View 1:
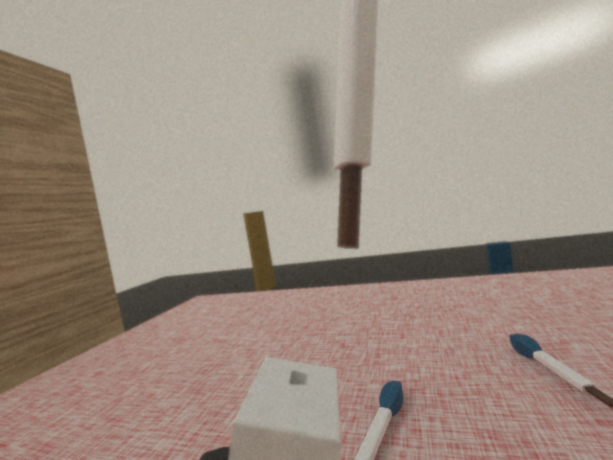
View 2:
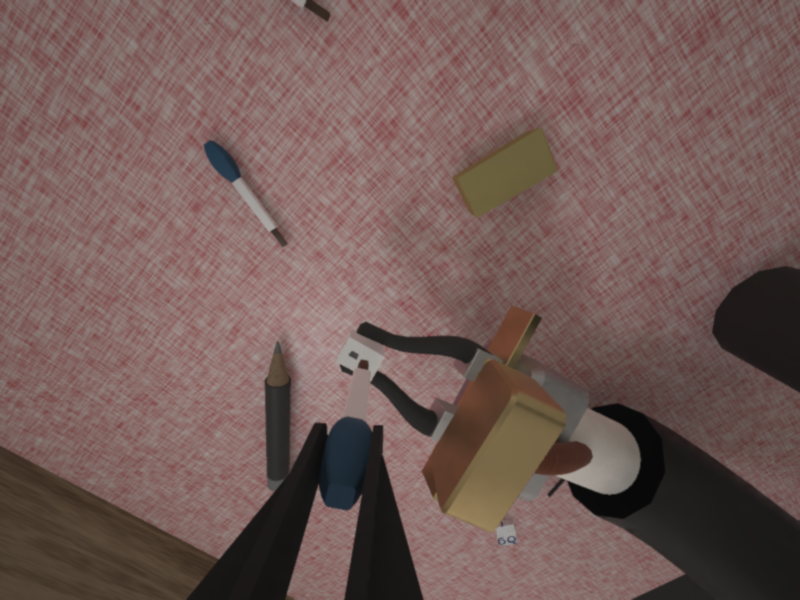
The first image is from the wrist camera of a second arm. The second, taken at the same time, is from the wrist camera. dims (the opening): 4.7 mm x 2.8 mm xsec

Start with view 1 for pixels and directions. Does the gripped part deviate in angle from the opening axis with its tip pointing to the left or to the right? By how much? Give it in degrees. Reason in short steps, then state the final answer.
Tip at (348, 248)
30 mm back along its center line: (357, 48)
If it were straight, that would be at (374, 48)
The difference has a component of 17.3 px to the left
At about 6.73 px/mm, that's 17.3 / 6.73 = 2.6 mm
Its rear end leans asin(2.6 / 30) = 5° that way, so its tip points to the right
Answer: 5° right
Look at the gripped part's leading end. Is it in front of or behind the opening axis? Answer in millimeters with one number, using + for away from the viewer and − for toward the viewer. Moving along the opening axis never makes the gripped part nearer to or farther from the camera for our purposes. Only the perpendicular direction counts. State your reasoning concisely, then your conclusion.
View 1: tip at (348, 248), opening at (298, 378)
View 2: tip at (364, 362), opening at (353, 355)
Let g be the gap along the axis, d the offset away from view 1's camera, and s the offset to the right in view 1
s ≈ 5.0 mm
In view 1 it looks 18.4 mm out along the axis: 0.9 g + 0.44 d - 0.02 s = 18.4
In view 2 it looks 4.4 mm across the axis (right is positive): -0.93 d + 0.37 s = 4.4
Solving: g = 21.9 mm, d = -2.7 mm
Answer: -2.7
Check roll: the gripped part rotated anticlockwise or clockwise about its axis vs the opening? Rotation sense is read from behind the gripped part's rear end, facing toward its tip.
Anticlockwise
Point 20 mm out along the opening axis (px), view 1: (314, 255)
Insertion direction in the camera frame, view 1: [-0.13, 0.99, 0.01]
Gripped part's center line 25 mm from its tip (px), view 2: (359, 390)
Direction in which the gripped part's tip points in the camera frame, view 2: [-0.04, -0.17, 0.98]
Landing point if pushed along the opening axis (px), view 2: (364, 348)
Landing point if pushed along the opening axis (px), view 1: (329, 392)
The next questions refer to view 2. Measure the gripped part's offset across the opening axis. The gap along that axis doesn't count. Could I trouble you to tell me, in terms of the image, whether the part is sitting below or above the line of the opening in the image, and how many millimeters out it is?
Above, 2.8 mm
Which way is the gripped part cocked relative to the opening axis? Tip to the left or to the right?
Right
